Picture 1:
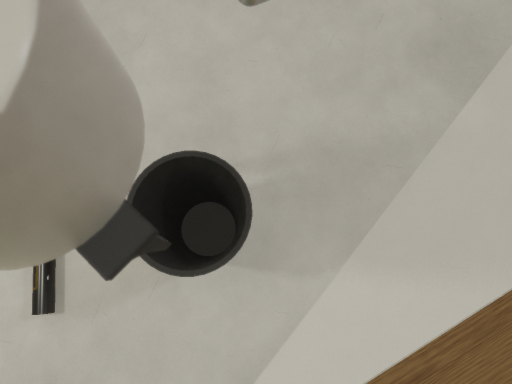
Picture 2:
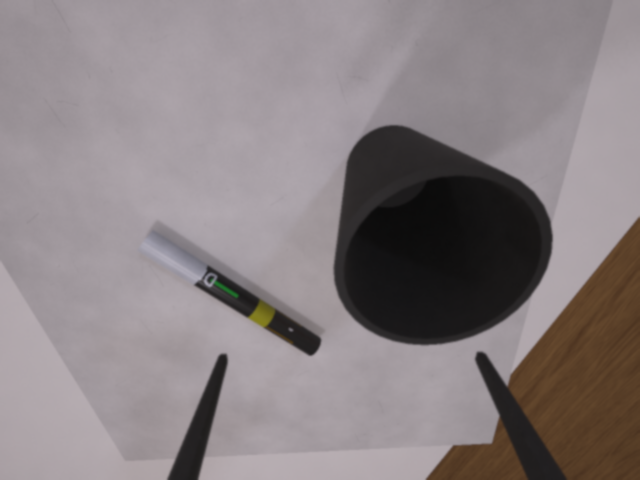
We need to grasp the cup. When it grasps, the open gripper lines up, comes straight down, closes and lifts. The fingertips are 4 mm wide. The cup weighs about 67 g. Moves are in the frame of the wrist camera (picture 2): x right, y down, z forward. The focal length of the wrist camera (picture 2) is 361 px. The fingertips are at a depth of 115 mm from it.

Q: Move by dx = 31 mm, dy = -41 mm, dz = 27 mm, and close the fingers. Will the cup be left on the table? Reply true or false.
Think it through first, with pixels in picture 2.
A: Open fingertips: (323, 229) and (523, 228)
Their height above the table: 79 mm
Way in: clear.
The fingers overlap it by 23 mm from their tips.
Width at the pads: 71 mm
Once gripped, the pads press on it head-on.
Weight: about 67 g
Center of mass: (407, 204), 4 mm horizontally from the middle of where it's gripped
The pads can hold that.
Answer: false
